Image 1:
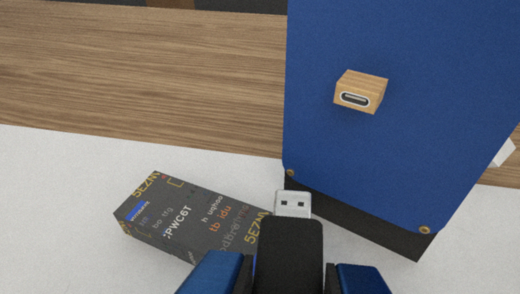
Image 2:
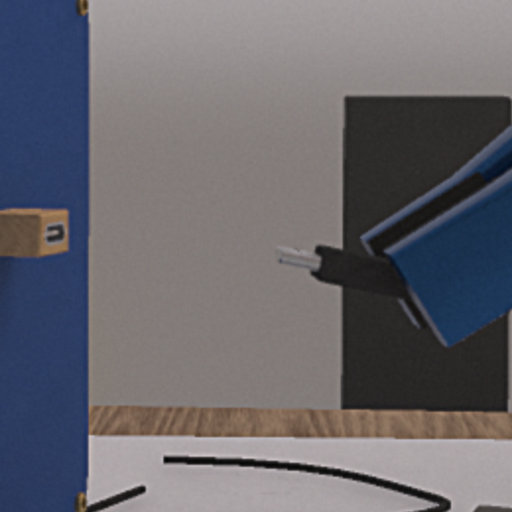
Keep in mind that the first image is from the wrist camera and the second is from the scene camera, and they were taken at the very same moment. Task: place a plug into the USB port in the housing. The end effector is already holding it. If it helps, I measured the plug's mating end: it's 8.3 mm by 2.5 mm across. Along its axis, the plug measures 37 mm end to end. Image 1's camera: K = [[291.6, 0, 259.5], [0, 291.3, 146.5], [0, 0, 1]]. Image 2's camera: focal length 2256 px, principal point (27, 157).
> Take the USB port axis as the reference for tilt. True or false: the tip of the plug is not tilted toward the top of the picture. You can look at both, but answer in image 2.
False
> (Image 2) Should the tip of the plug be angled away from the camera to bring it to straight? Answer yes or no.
yes
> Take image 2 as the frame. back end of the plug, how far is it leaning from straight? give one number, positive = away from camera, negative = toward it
+26°
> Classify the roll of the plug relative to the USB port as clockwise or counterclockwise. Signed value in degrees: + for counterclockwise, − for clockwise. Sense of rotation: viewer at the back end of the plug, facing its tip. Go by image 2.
-2
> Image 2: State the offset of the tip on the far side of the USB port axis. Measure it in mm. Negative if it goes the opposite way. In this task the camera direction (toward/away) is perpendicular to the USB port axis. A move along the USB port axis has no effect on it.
0.3
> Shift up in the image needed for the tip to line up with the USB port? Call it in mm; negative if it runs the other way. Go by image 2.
2.1
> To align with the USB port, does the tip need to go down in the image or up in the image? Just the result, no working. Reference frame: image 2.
up
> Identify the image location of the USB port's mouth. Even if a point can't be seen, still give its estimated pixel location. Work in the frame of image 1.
(354, 99)
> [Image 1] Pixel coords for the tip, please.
(293, 192)
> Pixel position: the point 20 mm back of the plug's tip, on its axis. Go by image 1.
(287, 287)
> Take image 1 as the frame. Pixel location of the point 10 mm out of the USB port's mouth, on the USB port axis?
(343, 115)
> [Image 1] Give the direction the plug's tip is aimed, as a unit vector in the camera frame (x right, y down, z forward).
[0.12, -0.81, 0.58]
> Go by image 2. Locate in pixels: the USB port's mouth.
(55, 233)
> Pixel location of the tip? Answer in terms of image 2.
(277, 254)
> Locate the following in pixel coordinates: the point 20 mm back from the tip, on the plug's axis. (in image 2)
(391, 278)
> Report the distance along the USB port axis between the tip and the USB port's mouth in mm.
41.3 mm
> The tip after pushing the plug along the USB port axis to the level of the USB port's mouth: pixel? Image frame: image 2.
(55, 245)
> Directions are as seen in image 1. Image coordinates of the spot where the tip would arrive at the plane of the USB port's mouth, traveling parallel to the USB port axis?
(353, 105)
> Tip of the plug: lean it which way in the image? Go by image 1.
Right
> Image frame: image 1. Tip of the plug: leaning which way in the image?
Left
